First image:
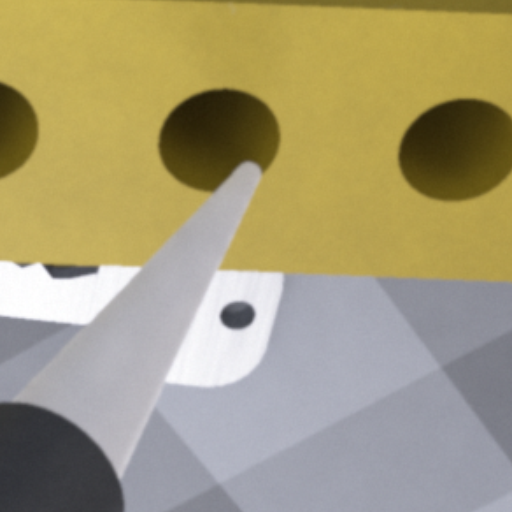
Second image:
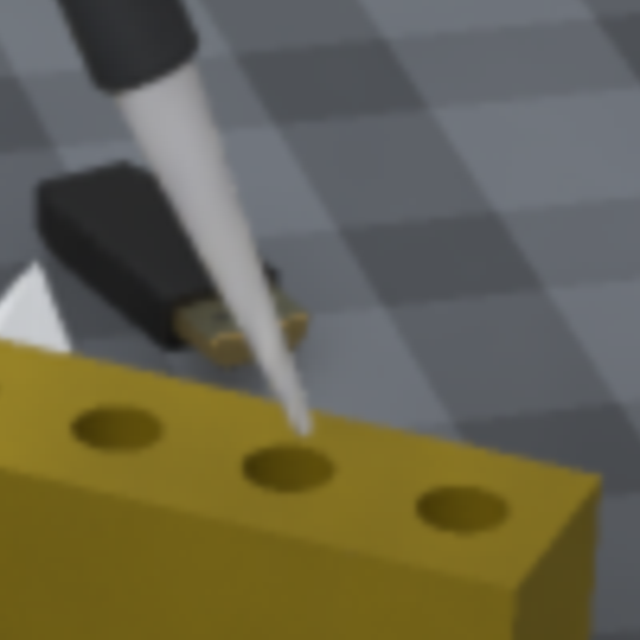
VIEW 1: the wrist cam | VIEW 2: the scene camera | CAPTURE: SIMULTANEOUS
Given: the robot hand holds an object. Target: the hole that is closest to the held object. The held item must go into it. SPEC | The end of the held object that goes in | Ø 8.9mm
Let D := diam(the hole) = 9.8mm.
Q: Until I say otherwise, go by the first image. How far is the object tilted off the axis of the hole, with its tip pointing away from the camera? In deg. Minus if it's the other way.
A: +10

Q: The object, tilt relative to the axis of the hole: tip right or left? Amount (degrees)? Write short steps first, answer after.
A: Tip at [250, 172]
30 mm back along its center line: [106, 380]
If it were straight, that would be at [317, 423]
The difference has a component of 193.9 px left
At about 15.27 px/mm, that's 193.9 / 15.27 = 12.7 mm
Its back end leans asin(12.7 / 30) = 25° that way, so its tip points right
So: Right, 25 degrees
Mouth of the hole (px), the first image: [219, 141]
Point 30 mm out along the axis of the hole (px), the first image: [278, 379]
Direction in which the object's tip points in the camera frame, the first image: [0.45, -0.40, 0.80]
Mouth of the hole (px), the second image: [288, 468]
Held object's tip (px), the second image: [306, 431]
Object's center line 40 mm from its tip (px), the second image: [153, 77]
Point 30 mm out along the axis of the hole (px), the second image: [297, 206]
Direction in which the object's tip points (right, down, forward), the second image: [0.39, 0.82, 0.41]
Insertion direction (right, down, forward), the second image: [-0.02, 0.78, 0.62]
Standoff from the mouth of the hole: 4.7 mm
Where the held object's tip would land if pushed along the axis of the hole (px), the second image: [304, 471]
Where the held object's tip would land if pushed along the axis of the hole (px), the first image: [241, 140]
